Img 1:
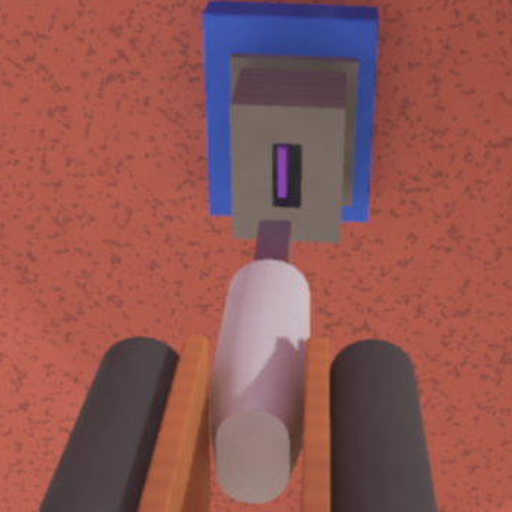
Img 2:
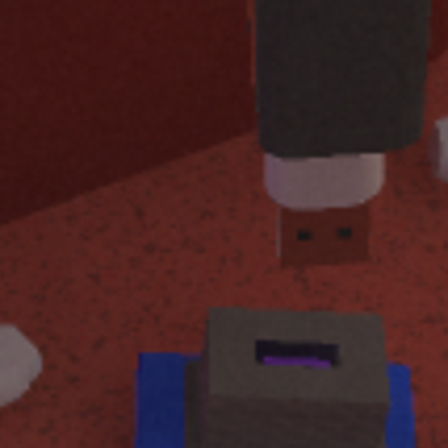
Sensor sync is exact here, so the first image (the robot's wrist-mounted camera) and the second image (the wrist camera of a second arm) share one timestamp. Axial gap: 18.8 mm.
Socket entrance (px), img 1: (286, 176)
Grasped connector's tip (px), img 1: (275, 257)
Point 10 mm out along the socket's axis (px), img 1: (281, 214)
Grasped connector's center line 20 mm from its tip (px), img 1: (264, 355)
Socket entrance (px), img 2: (297, 353)
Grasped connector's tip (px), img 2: (323, 256)
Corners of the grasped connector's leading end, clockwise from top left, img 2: (278, 249), (366, 242), (368, 263), (280, 270)
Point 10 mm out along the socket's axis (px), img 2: (307, 303)
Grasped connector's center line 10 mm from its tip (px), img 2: (324, 198)
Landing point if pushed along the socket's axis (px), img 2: (303, 354)
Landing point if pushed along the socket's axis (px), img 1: (286, 180)
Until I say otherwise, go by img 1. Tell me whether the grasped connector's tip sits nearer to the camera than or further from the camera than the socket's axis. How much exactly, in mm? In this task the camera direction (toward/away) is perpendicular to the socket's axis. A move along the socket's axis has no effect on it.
0.8 mm further
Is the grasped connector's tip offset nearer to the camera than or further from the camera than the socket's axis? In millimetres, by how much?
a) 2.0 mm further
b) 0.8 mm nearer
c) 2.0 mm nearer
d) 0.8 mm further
d
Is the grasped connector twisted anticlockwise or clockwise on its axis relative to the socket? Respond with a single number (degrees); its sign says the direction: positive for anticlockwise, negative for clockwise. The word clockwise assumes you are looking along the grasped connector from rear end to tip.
1.0
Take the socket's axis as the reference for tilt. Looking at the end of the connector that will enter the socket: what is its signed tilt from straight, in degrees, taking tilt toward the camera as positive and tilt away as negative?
-8.3°
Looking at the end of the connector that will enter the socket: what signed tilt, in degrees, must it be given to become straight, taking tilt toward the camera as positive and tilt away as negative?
8.3°
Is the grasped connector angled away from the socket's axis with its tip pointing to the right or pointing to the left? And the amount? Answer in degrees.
1.1° left
